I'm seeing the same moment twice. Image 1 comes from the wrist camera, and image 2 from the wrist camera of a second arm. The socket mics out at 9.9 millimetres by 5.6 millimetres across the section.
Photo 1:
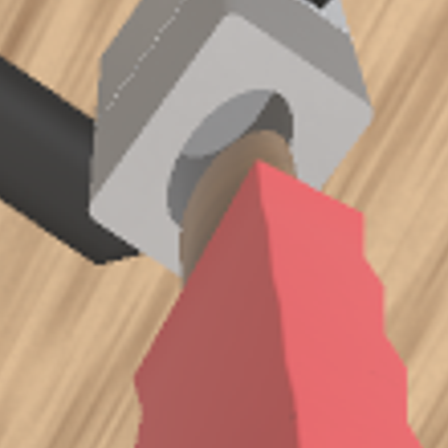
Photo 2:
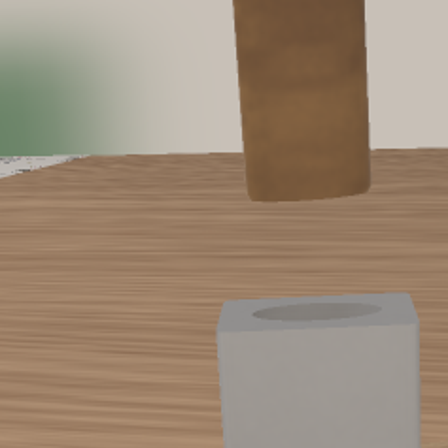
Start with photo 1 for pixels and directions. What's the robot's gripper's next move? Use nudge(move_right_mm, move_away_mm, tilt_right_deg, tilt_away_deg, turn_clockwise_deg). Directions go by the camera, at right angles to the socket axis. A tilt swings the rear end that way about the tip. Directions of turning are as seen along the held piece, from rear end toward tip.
nudge(-0.1, 0.2, 0, 1, 7)
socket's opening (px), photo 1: [229, 162]
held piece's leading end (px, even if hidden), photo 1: [236, 204]
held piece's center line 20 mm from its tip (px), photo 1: [250, 321]
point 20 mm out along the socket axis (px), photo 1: [240, 271]
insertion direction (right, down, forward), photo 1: [0.01, -0.34, 0.94]
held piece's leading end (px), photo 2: [309, 195]
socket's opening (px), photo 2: [316, 311]
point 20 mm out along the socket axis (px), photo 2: [305, 37]
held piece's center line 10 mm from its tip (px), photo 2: [301, 55]
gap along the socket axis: 8.8 mm
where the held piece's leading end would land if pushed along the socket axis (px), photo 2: [314, 311]
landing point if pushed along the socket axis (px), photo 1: [231, 159]
